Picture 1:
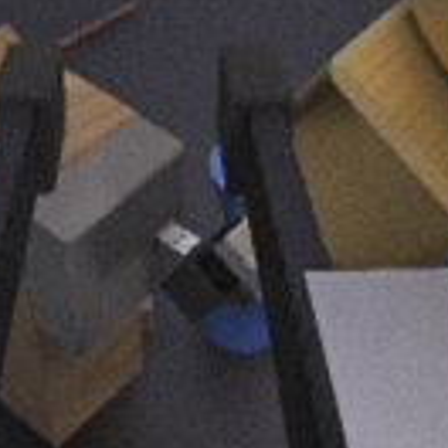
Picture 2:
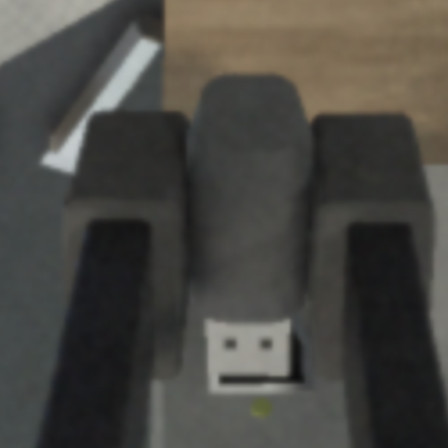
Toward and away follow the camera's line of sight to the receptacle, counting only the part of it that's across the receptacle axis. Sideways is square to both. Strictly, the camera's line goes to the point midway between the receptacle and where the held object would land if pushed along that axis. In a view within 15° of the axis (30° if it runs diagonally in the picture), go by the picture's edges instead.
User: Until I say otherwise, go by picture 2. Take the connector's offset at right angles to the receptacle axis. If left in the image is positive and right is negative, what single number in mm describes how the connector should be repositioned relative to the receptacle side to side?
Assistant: -1 mm
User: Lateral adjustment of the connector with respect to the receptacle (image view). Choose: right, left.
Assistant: Right
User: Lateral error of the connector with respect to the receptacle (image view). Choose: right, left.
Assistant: Left
